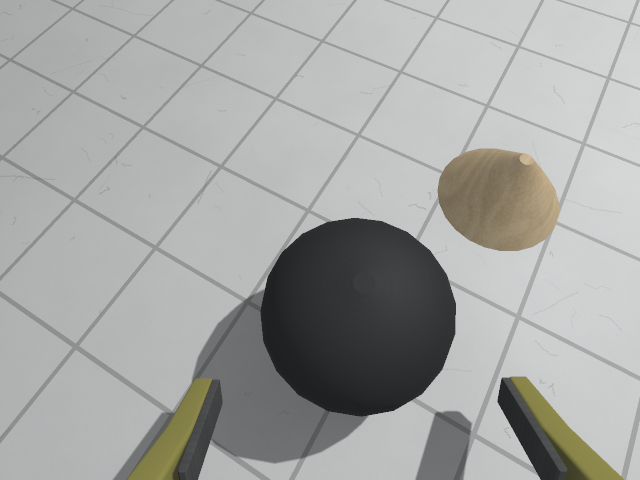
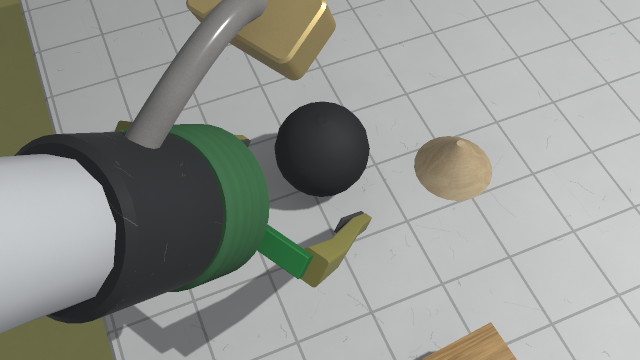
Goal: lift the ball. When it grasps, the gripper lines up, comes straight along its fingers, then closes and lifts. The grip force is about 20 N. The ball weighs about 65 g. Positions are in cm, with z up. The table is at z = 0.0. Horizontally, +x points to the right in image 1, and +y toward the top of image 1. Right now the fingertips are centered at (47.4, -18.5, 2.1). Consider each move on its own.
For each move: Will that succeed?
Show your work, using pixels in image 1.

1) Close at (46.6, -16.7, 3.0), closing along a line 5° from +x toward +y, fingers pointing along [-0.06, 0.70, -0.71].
Open fingertips: (196, 339) and (473, 313)
Their height above the table: 3.0 cm
Way in: clear.
The fingers overlap it by 2.7 cm from their tips.
Width at the pads: 5.8 cm
Once gripped, the pads press on it about 10° from head-on.
Weight: about 65 g
Center of mass: (356, 312)
The pads can hold that.
Answer: Yes

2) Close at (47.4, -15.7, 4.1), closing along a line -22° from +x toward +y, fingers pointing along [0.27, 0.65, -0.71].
Open fingertips: (232, 235) and (509, 340)
Their height above the table: 4.1 cm
Way in: clear.
The fingers overlap it by 2.4 cm from their tips.
Width at the pads: 5.6 cm
Once gripped, the pads press on it about 10° from head-on.
Weight: about 65 g
Center of mass: (356, 312)
The pads can hold that.
Answer: Yes

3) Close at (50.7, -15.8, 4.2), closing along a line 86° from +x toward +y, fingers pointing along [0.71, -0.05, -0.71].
Open fingertips: (490, 455) and (463, 163)
Their height above the table: 4.2 cm
Way in: clear.
The fingers overlap it by 2.6 cm from their tips.
They meet a corner or a slope.
That's too steep for friction to hold.
Answer: No

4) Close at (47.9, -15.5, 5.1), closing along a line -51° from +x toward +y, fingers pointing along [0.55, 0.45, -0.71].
Open fingertips: (287, 163) and (505, 395)
Their height above the table: 5.1 cm
Way in: clear.
The fingers overlap it by 1.6 cm from their tips.
They meet a corner or a slope.
That's too steep for friction to hold.
Answer: No

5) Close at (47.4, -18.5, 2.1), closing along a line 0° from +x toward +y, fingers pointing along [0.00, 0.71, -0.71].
Open fingertips: (221, 390) and (498, 389)
Their height above the table: 2.1 cm
Way in: clear.
The fingers overlap it by 1.4 cm from their tips.
They only catch its edge, so the first finger pushes it aside.
Answer: No
